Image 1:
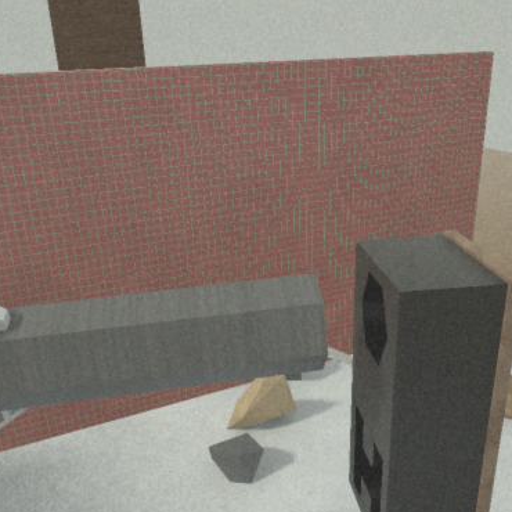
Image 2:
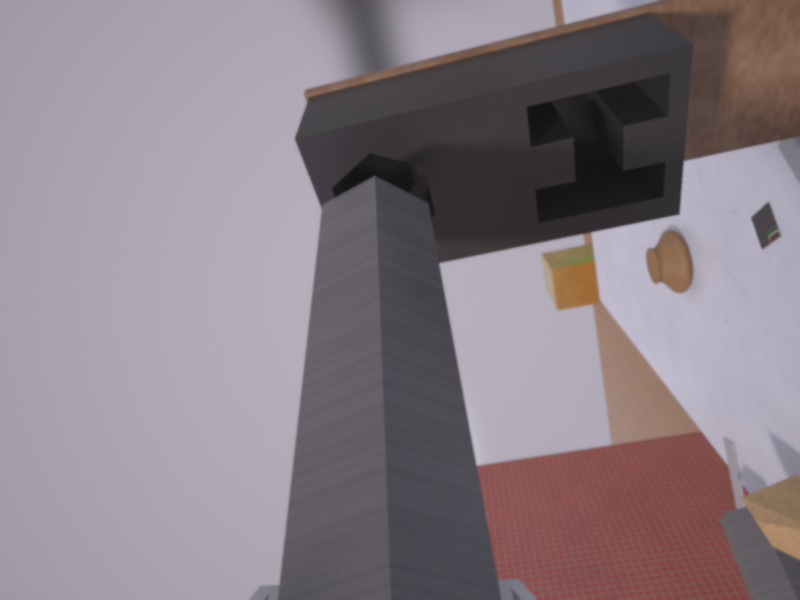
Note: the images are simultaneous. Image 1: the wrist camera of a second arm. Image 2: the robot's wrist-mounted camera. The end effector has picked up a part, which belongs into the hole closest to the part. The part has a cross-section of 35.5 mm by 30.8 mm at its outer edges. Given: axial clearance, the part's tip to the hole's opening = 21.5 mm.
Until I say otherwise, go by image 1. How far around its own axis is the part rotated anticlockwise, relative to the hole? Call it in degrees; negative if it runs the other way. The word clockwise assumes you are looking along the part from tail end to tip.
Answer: -14

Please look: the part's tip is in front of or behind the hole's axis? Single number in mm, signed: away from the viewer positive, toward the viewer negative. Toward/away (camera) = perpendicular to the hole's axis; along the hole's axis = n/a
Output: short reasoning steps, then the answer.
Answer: Image 1: tip at (318, 322), hole at (373, 318)
Image 2: tip at (376, 230), hole at (384, 201)
Let g be the gap along the axis, d the offset away from image 1's camera, and s the offset downward in image 1
s ≈ -0.2 mm
In image 1 it looks 19.9 mm out along the axis: 0.97 g + 0.26 d = 19.9
In image 2 it looks -2.3 mm across the axis (right is positive): 0.65 d + 0.76 s = -2.3
Solving: g = 21.4 mm, d = -3.3 mm
Answer: -3.3

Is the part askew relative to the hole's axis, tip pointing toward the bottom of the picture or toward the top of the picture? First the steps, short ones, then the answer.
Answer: Tip at (318, 322)
50 mm back along its center line: (180, 339)
If it were straight, that would be at (179, 333)
The difference has a component of 5.8 px toward the bottom of the picture
At about 2.83 px/mm, that's 5.8 / 2.83 = 2.0 mm
Its tail end leans asin(2.0 / 50) = 2° that way, so its tip points toward the top of the picture
Answer: up

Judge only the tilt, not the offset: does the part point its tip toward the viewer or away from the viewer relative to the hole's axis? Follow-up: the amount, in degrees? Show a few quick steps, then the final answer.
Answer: If it were straight, the part would be seen about 80° from end-on
It's seen about 81° from end-on
Its tail end leans 81 - 80 = 1° away from the viewer, so its tip points toward the viewer
Answer: 1° toward
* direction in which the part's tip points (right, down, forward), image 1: [0.99, -0.12, 0.10]
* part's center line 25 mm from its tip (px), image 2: (377, 280)
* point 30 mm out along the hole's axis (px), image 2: (382, 252)
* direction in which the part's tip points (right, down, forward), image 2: [-0.07, -0.62, 0.78]
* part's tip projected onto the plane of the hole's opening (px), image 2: (377, 195)
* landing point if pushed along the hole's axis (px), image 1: (376, 317)
